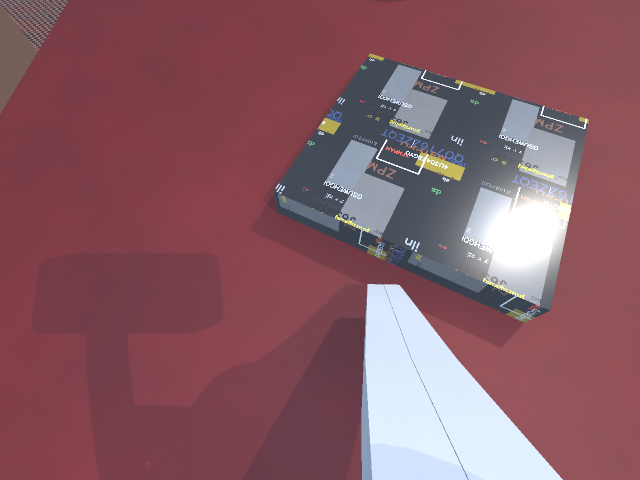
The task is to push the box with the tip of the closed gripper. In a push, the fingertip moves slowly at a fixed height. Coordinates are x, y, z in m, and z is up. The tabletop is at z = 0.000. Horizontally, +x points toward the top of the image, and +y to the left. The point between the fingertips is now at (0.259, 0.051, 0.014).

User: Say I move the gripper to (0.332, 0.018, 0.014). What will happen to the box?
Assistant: It slides along with almost no turn.

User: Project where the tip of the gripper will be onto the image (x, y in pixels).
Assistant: (428, 177)

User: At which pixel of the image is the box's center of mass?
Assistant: (434, 166)

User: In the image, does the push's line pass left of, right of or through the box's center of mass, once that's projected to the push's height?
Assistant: Through it

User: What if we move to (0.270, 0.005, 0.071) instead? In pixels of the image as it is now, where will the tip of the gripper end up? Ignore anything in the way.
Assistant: (534, 218)

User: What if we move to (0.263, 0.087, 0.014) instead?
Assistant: (309, 290)
